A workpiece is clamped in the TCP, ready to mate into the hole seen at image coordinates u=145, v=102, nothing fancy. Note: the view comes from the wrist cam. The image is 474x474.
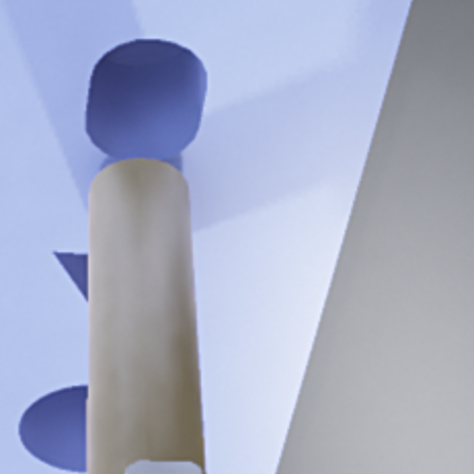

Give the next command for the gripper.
Twist the workpiece 7° clockwise, as seen from its tail end. Move the workpiece 0.7 mm right and 9.9 mm towards the camera. Then push it straight in.
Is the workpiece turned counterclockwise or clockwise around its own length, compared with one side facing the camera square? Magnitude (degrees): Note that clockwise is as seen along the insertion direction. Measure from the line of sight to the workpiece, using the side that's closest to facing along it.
1° clockwise
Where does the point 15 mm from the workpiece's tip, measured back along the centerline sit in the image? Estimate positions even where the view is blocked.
(143, 373)
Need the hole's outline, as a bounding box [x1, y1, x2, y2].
[84, 38, 207, 162]
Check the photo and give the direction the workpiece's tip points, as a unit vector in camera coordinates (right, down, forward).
[-0.03, -0.64, 0.77]
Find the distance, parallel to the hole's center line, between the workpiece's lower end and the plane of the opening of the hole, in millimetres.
1.4 mm
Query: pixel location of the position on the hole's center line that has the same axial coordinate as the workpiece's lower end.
(146, 116)
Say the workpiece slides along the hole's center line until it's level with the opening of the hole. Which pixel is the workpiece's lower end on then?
(139, 198)
